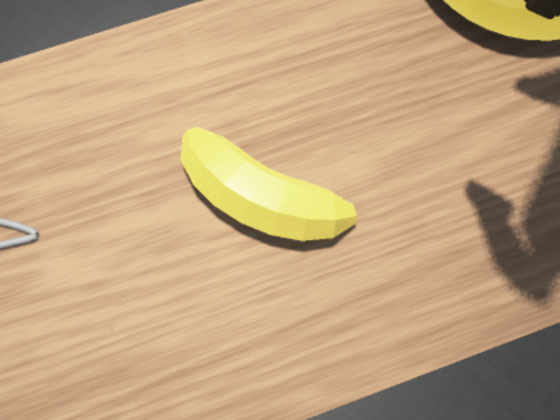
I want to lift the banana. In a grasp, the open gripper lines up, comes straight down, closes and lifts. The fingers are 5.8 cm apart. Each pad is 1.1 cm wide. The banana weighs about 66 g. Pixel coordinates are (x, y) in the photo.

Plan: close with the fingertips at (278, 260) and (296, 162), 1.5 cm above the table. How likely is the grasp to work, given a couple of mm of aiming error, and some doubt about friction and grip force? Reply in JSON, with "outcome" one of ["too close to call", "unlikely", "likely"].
{"outcome": "too close to call"}
